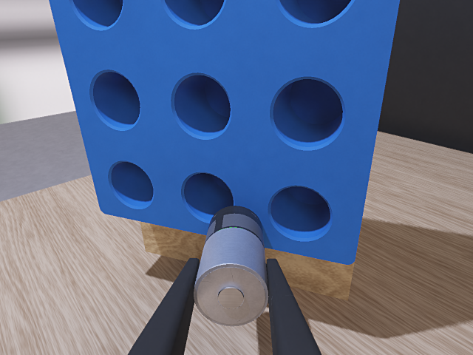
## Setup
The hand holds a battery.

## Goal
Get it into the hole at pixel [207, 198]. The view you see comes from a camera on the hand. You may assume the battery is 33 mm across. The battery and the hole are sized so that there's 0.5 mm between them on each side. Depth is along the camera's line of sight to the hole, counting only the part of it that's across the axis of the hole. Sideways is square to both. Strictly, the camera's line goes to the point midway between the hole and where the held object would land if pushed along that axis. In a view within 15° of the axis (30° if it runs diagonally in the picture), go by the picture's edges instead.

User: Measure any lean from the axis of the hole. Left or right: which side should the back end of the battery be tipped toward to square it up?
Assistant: Left

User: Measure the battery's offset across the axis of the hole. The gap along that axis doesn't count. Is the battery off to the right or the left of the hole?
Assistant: It's off to the right.

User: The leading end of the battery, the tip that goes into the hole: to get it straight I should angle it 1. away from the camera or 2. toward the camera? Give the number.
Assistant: 2

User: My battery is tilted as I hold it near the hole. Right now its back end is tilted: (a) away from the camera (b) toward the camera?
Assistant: b

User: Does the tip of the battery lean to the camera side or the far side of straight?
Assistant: It leans to the far side, by 17°.

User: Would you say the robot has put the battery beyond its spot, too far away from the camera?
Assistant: Yes
